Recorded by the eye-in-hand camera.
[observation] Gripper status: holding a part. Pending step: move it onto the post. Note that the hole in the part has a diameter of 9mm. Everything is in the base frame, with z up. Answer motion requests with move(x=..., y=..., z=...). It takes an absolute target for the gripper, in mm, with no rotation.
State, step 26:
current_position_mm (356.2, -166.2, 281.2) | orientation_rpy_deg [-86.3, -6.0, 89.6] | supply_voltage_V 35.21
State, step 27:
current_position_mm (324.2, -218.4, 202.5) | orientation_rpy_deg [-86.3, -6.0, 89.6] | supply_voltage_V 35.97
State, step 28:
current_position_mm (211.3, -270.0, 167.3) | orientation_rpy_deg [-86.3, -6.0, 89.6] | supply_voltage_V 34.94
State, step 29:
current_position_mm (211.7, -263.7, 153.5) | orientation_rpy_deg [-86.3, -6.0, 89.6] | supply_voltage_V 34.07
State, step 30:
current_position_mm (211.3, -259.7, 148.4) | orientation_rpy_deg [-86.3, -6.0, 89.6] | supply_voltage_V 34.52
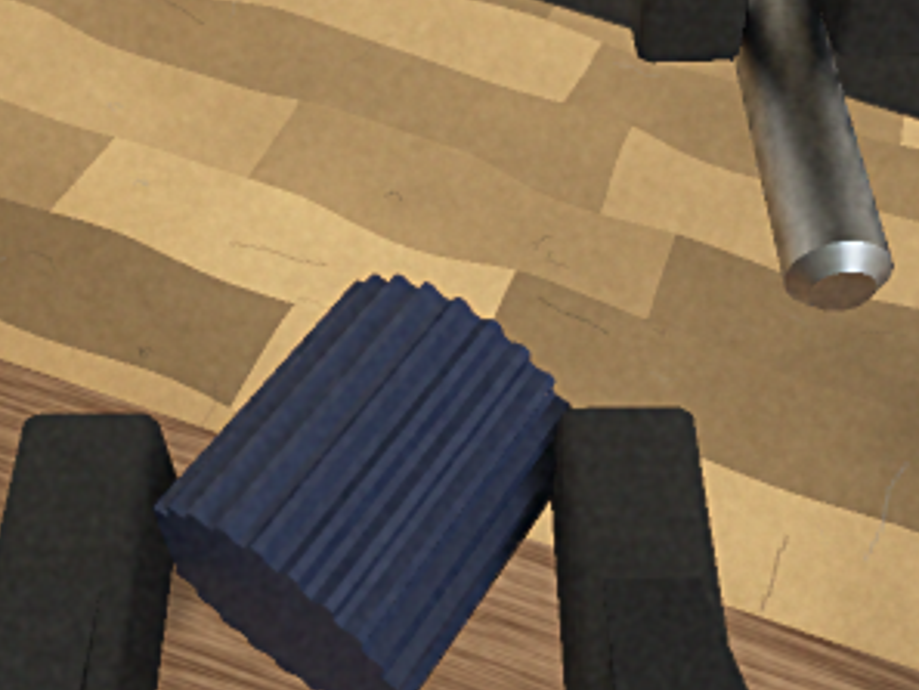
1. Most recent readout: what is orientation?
[-86.3, -6.0, 89.6]
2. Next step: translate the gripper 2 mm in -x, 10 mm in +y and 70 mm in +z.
move(x=209.3, y=-249.7, z=218.4)
